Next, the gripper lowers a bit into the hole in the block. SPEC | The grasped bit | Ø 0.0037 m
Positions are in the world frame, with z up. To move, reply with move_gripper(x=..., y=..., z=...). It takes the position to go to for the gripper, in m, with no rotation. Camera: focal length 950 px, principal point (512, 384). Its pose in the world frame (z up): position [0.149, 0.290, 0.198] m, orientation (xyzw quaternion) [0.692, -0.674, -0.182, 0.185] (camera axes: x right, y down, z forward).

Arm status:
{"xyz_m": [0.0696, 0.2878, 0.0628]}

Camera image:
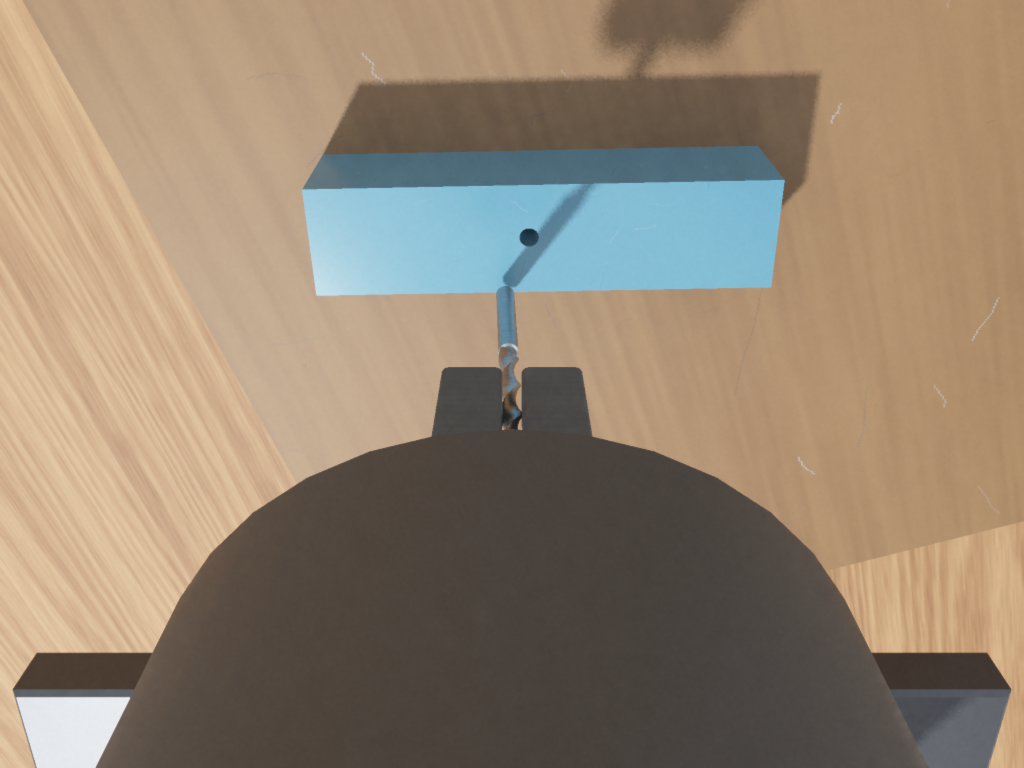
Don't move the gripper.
move_gripper(x=0.0696, y=0.2878, z=0.0628)

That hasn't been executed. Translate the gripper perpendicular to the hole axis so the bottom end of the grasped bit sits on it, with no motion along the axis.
move_gripper(x=0.0808, y=0.2833, z=0.0628)
